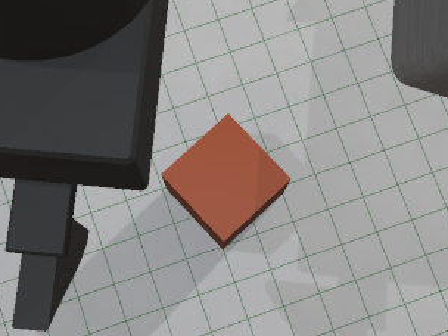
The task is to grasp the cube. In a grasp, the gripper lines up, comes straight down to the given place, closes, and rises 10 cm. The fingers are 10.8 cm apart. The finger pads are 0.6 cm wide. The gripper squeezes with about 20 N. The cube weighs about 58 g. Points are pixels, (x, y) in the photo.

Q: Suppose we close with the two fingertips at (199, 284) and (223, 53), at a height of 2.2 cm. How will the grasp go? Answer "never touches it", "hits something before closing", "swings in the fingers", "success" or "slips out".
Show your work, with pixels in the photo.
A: Way in: clear.
The fingers overlap it by 1.8 cm from their tips.
They meet a corner or a slope.
That's too steep for friction to hold.
Answer: slips out
